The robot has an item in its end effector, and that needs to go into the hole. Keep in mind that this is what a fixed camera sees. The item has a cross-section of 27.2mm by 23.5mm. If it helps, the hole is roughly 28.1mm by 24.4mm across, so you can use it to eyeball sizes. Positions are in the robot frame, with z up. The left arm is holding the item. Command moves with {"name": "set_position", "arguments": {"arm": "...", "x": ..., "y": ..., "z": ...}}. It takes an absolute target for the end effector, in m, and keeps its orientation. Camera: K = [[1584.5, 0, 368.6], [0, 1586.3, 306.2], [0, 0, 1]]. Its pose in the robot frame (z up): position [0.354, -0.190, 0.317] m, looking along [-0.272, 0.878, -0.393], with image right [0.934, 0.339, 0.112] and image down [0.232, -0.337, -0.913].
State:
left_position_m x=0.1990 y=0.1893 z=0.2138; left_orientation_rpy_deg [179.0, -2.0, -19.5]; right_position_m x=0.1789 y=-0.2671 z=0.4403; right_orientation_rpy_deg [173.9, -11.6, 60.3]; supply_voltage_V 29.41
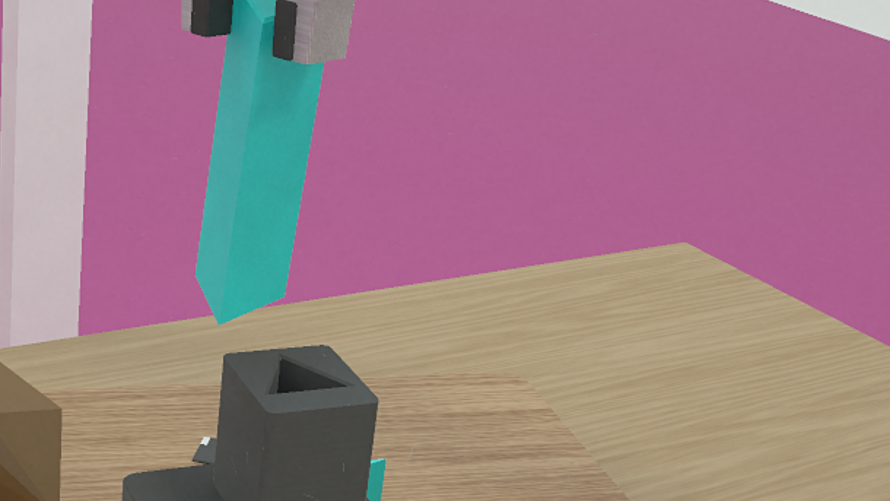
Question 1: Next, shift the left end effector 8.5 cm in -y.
{"name": "set_position", "arguments": {"arm": "left", "x": 0.1990, "y": 0.1043, "z": 0.2138}}
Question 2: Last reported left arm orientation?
[179.0, -2.0, -19.5]
